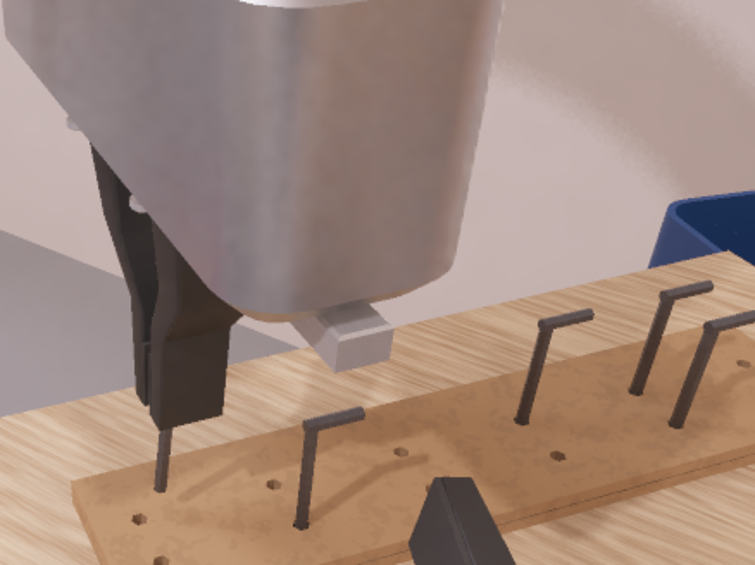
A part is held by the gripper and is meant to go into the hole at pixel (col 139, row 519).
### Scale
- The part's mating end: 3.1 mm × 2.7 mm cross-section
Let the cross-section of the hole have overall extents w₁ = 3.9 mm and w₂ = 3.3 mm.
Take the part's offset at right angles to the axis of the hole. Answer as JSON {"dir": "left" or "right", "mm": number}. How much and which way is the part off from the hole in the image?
{"dir": "right", "mm": 4.6}

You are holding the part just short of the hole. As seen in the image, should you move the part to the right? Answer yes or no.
No

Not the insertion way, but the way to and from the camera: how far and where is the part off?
2.0 mm too far from the camera

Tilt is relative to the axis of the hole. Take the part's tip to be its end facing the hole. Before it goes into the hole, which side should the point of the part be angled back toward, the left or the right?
It should be angled back toward the right.
